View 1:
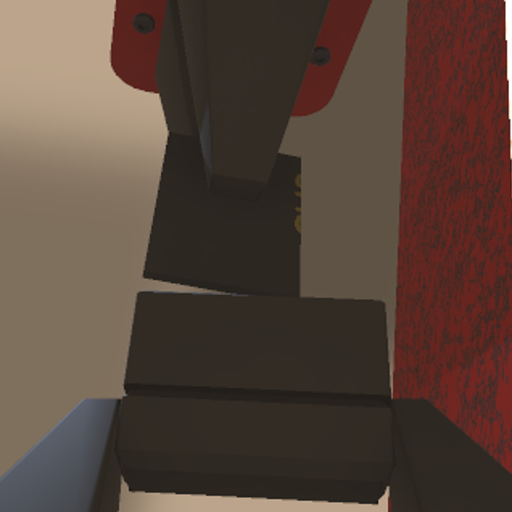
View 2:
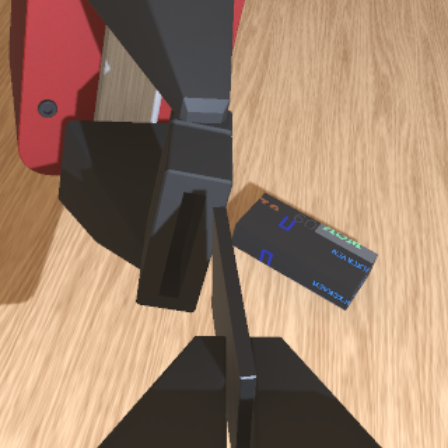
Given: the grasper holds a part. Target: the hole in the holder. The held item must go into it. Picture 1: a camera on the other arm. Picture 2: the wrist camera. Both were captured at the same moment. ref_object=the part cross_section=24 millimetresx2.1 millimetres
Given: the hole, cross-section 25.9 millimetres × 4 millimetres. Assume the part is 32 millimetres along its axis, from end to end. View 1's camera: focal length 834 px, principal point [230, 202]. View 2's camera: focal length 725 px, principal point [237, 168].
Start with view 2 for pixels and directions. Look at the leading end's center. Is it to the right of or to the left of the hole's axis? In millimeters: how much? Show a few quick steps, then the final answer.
Leading end at [218, 259], hole at [181, 248]
Gap along the axis ≈ 7.6 mm
Pushed straight in, it lands at [218, 229]
Its miss has a component of 36.7 px to the right
Scale that way ≈ 5.62 px/mm
Offset = 36.7 / 5.62 = 6.5 mm
Answer: 6.5 mm right
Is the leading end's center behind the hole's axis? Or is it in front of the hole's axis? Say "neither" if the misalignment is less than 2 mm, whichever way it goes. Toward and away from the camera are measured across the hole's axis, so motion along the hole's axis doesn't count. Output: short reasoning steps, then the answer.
View 2: leading end at [218, 259], hole at [181, 248]
View 1: leading end at [221, 288], hole at [259, 315]
Let g be the gap along the axis, d the offset away from view 2's camera, and s the offset to the right in view 2
s ≈ 6.5 mm
In view 2 it looks 1.4 mm out along the axis: 0.69 g + 0.73 d - 0.03 s = 1.4
In view 1 it looks 3.8 mm out along the axis: 0.87 g - 0.08 d - 0.49 s = 3.8
Solving: g = 7.6 mm, d = -5.0 mm
Answer: in front
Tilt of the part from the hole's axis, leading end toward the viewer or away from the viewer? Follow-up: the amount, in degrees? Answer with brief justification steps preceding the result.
Leading end at [218, 259]
30 mm back along its center line: [242, 418]
If it were straight, that would be at [215, 415]
The difference has a component of 3.6 px away from the viewer
At about 4.39 px/mm, that's 3.6 / 4.39 = 0.8 mm
Its rear end leans asin(0.8 / 30) = 2° that way, so its leading end points toward the viewer
Answer: 2° toward
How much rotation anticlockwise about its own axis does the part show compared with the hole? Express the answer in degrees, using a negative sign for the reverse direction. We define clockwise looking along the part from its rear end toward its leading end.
+12
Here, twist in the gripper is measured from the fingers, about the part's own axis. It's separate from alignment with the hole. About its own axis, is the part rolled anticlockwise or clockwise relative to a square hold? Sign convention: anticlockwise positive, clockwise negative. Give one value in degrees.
0
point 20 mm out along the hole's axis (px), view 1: [264, 202]
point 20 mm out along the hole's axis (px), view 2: [174, 335]
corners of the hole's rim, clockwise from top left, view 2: [183, 191], [206, 195], [178, 298], [158, 295]
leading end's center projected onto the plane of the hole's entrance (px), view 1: [218, 332]
